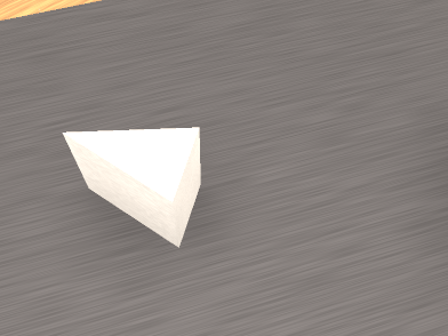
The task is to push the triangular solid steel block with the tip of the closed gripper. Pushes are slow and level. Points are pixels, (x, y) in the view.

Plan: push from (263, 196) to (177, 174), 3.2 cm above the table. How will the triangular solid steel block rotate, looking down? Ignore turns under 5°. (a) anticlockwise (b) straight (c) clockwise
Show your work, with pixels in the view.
In the view, it goes mostly left.
The center of mass is at (150, 182). Projected to the push's height, it's at (147, 167).
The push's line passes through the center of mass.
Pushing left, through the center of mass, slides it with almost no turn.
Answer: b
